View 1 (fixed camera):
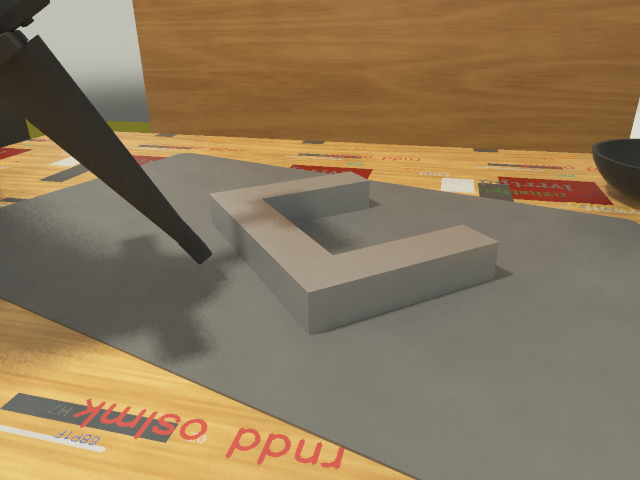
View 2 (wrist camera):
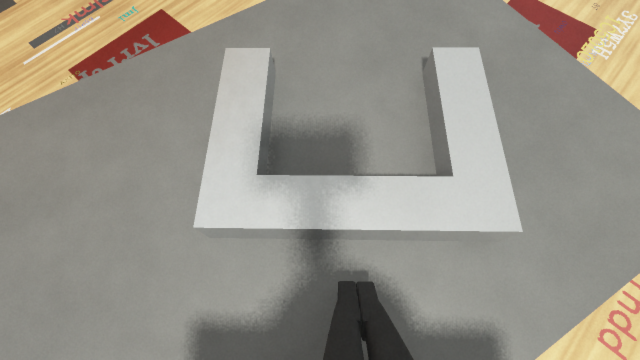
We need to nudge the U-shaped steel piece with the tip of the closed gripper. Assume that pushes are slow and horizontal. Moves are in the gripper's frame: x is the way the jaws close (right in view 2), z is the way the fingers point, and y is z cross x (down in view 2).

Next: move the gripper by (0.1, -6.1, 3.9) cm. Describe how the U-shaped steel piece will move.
It slides along with almost no turn.
